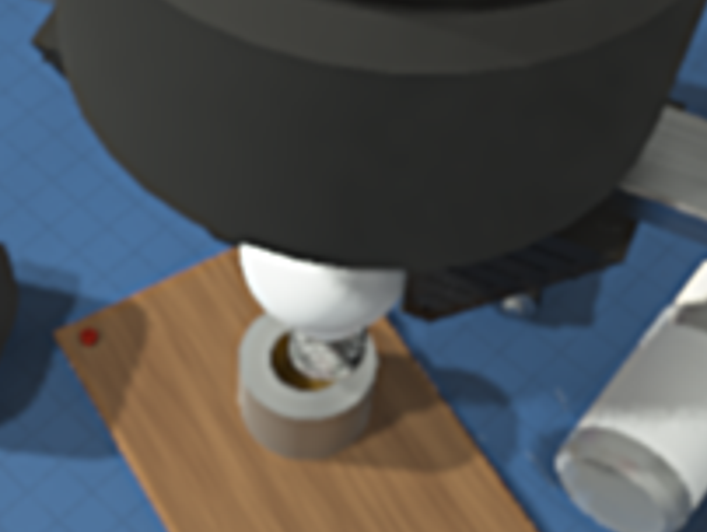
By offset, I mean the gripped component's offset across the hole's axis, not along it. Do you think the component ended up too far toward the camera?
Yes
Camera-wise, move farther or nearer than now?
Farther
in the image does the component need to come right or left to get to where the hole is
left
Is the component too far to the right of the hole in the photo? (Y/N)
Y
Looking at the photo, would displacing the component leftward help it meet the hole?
Yes
